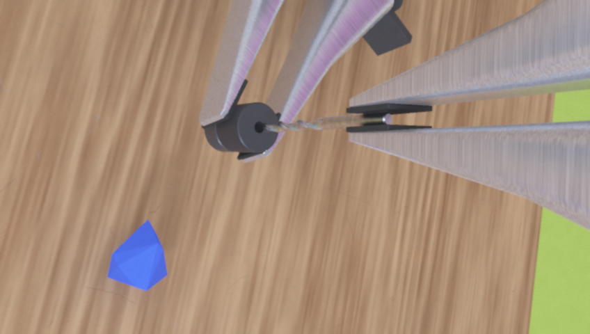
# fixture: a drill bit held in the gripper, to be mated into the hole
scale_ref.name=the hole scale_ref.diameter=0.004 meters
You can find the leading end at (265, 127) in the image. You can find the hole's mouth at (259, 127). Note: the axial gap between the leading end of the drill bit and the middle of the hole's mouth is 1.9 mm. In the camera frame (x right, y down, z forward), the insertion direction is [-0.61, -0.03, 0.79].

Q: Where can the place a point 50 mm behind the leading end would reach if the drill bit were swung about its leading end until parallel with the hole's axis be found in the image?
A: (371, 122)

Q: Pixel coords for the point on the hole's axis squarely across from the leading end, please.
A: (262, 127)

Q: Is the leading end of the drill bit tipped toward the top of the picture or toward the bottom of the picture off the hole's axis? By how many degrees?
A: Down, 1°

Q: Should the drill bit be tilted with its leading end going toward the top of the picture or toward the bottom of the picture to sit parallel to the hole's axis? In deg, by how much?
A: Up, 1°

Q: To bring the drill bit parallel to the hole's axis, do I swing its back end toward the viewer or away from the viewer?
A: Toward

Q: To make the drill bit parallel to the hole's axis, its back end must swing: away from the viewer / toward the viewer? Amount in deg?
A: Toward, 4°

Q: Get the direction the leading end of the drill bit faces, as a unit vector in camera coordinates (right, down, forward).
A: [-0.66, -0.01, 0.75]

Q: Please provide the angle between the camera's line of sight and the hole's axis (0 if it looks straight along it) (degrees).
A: 34°

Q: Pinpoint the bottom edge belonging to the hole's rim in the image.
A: (259, 133)

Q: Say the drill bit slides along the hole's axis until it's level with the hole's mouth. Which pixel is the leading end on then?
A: (262, 127)

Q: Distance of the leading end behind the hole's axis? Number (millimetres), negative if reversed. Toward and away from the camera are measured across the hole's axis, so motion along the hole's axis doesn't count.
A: 1

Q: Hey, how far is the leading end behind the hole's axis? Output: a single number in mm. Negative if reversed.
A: 1

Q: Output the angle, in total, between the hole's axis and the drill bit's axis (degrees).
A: 4°
